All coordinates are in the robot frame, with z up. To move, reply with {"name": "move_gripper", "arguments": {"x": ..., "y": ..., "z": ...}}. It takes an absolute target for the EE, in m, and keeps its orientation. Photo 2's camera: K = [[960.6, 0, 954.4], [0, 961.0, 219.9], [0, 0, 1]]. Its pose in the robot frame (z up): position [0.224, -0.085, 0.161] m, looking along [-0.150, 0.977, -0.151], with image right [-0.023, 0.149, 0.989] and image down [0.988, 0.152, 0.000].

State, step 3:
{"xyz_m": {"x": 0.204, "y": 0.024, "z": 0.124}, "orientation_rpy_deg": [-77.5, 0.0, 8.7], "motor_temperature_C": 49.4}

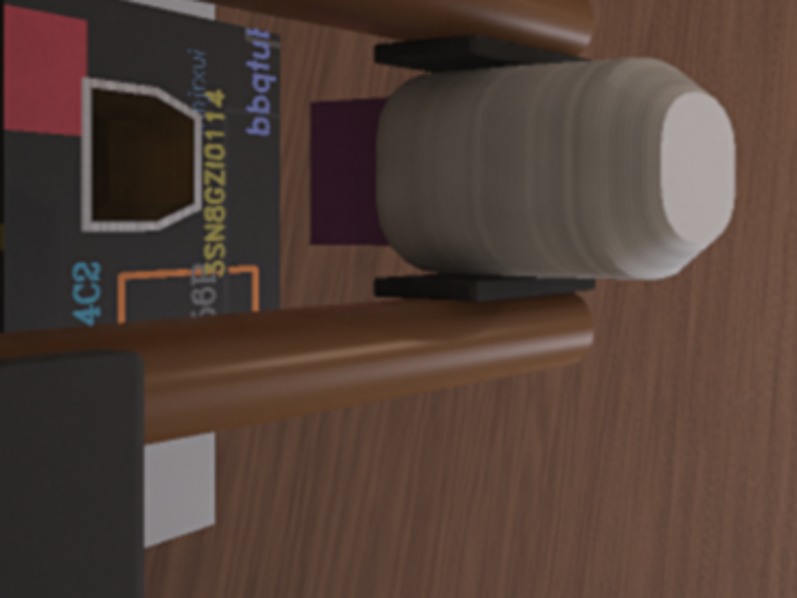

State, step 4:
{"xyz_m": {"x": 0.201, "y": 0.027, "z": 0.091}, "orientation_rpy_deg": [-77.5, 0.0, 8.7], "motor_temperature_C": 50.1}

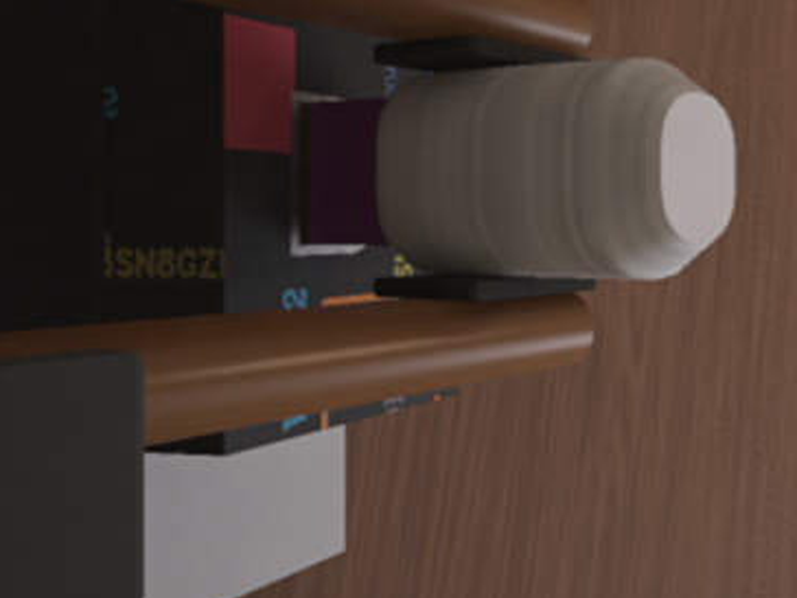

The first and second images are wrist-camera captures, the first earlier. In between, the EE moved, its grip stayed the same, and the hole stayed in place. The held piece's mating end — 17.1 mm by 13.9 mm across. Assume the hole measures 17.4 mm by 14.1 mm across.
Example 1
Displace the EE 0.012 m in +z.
{"name": "move_gripper", "arguments": {"x": 0.201, "y": 0.027, "z": 0.103}}

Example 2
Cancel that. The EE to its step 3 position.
{"name": "move_gripper", "arguments": {"x": 0.204, "y": 0.024, "z": 0.124}}

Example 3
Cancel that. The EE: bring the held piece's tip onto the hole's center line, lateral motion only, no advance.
{"name": "move_gripper", "arguments": {"x": 0.201, "y": 0.027, "z": 0.091}}
